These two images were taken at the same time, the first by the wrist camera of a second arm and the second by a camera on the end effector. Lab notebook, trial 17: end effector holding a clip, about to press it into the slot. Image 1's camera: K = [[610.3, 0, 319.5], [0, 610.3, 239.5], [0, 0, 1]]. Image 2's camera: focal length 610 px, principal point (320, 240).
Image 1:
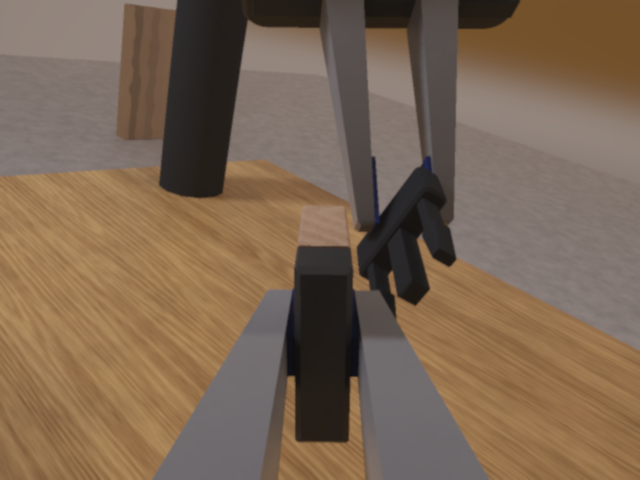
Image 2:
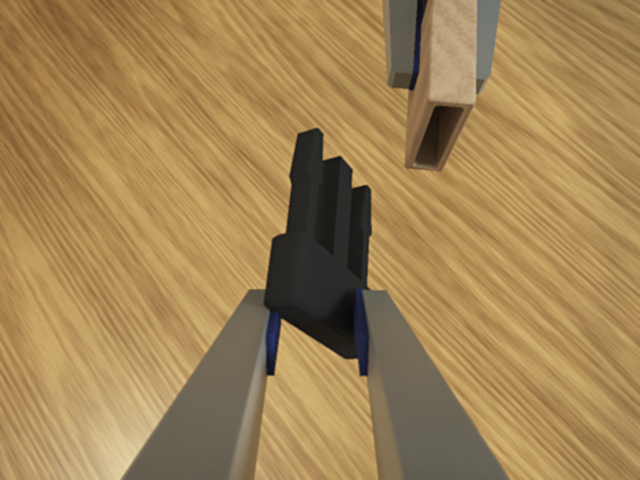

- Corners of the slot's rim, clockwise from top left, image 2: (434, 105), (465, 107), (436, 168), (412, 166)

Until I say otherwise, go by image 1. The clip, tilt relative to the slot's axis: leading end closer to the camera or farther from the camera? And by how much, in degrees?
Farther, 11.1 degrees

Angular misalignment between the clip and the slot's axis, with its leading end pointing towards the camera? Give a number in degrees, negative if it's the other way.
-11.1

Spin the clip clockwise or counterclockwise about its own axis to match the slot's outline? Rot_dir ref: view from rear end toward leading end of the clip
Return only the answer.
Clockwise

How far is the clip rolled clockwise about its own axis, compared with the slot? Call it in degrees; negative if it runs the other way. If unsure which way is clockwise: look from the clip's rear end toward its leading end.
-31.2
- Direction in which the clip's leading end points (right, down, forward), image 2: [0.08, -0.88, 0.47]
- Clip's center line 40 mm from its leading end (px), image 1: (397, 222)
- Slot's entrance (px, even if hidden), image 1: (323, 276)
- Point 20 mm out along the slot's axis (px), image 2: (433, 216)
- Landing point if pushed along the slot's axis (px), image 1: (416, 302)

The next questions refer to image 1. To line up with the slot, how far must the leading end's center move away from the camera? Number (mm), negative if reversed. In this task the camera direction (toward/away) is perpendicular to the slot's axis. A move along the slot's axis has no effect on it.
-11

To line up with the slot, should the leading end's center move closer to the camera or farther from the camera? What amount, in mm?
Closer, 11 mm
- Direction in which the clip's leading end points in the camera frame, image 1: [0.00, 0.50, -0.87]
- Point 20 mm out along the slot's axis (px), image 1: (323, 250)
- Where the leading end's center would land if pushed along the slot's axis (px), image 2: (338, 144)
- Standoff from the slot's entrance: 5 mm
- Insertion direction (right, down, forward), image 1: [-0.01, 0.32, -0.95]
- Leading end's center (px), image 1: (414, 293)
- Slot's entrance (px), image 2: (435, 140)

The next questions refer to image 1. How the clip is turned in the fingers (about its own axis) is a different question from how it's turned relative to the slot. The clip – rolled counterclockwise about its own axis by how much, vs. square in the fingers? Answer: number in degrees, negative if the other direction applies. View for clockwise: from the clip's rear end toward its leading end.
30.4
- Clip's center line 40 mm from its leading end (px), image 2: (325, 310)
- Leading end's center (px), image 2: (336, 163)

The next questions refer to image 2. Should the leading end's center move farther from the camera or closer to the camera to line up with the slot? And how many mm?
Closer, 5 mm

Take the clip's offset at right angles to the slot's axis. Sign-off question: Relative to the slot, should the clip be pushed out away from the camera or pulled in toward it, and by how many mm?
In toward the camera, 5 mm

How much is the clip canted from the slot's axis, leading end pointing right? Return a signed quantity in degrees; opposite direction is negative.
-1.3

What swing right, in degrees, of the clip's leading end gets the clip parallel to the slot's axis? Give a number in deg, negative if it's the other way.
1.3
